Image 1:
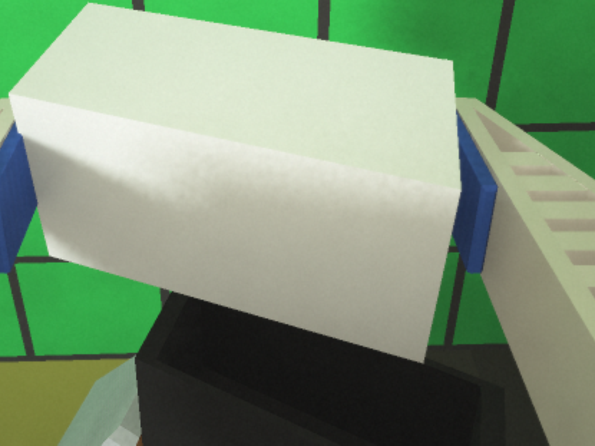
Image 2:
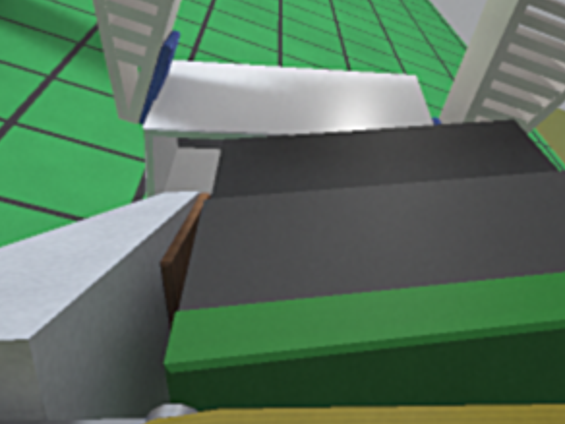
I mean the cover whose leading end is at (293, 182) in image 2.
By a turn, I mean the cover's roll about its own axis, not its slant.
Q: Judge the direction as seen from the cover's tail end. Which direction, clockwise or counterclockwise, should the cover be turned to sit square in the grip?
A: counterclockwise

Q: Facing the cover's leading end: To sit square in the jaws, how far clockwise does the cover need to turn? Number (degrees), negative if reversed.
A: 16

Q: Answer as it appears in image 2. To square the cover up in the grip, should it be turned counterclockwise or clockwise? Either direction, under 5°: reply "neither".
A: clockwise

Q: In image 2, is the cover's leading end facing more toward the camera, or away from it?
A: toward
